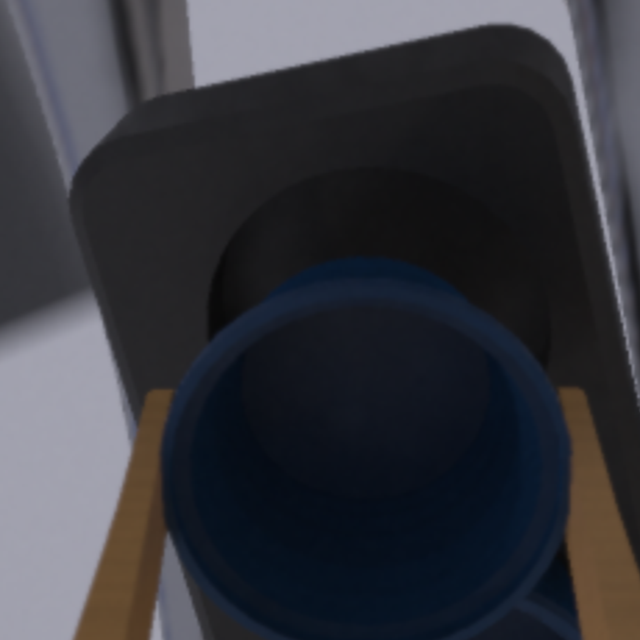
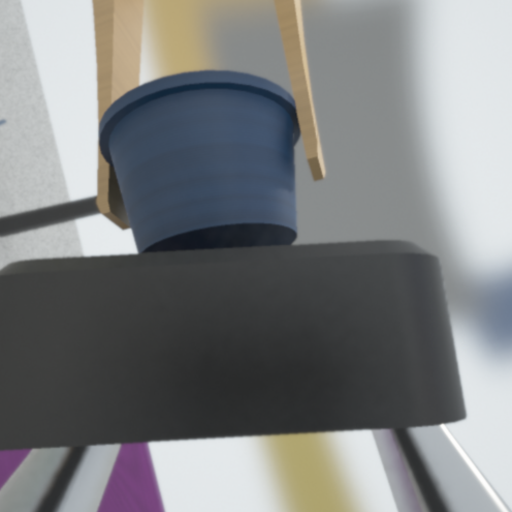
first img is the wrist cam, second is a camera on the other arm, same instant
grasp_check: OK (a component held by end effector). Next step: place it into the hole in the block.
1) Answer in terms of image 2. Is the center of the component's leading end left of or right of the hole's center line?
Right
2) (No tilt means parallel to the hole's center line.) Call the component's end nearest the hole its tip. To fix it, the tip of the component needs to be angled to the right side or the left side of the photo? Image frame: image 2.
It needs to be angled to the left side.
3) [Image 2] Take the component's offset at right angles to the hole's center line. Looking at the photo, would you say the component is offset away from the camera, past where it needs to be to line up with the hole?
Yes
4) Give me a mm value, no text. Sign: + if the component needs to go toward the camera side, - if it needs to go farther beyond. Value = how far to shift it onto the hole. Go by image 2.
2.2
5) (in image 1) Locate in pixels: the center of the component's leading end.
(365, 383)
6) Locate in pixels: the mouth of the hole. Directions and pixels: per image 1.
(376, 332)
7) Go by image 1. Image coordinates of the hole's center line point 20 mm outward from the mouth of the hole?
(352, 421)
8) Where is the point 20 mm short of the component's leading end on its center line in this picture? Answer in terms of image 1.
(365, 475)
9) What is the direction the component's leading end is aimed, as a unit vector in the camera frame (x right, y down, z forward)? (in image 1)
[0.02, -0.32, 0.95]
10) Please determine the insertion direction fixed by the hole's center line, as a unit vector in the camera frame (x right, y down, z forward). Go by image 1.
[0.13, -0.35, 0.93]
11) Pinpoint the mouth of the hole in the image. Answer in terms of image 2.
(213, 287)
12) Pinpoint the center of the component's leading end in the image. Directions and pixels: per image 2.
(220, 250)
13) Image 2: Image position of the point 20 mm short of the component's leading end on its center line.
(204, 142)
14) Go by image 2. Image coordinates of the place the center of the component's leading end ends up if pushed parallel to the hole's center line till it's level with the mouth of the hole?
(221, 289)
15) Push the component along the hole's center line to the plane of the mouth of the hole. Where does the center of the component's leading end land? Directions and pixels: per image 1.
(372, 355)
